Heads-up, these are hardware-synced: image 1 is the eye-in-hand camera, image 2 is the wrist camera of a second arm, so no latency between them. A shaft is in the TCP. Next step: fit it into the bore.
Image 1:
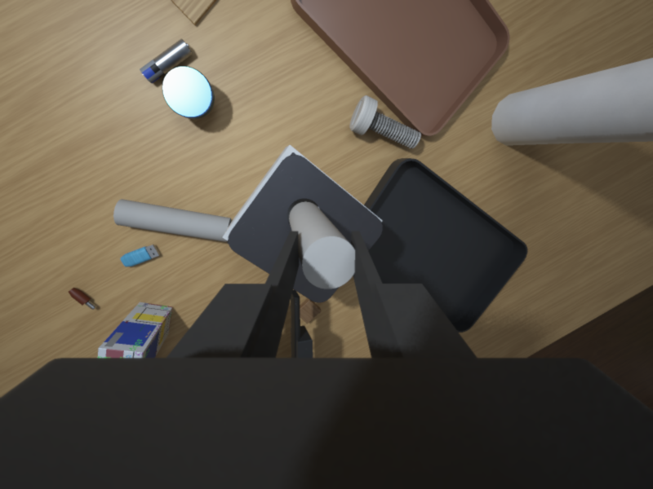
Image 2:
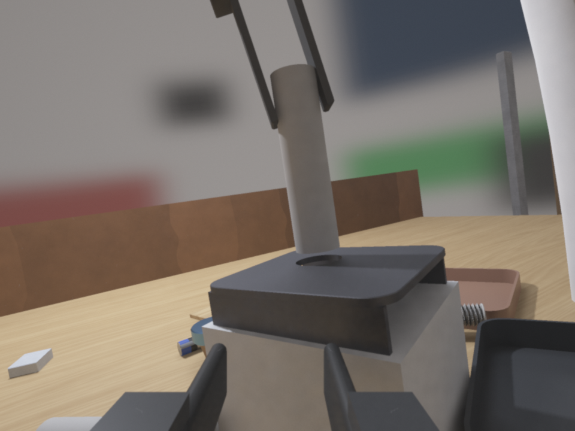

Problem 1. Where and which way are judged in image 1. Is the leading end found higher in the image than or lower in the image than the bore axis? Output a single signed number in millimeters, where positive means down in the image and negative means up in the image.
1
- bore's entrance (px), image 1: (304, 215)
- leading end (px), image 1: (305, 218)
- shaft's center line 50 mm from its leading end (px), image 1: (313, 233)
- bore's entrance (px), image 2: (318, 259)
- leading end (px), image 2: (317, 248)
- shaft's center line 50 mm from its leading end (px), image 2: (306, 170)
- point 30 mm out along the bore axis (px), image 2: (311, 213)
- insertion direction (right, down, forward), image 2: [0.15, 0.99, 0.06]
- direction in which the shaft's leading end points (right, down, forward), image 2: [0.15, 0.99, 0.07]
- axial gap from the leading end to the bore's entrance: 7 mm
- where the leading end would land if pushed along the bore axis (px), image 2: (319, 260)
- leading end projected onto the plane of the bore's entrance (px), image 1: (304, 216)

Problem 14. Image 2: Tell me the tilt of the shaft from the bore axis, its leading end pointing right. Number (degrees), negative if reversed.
0

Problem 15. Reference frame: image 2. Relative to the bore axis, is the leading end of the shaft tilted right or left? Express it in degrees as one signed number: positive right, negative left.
0
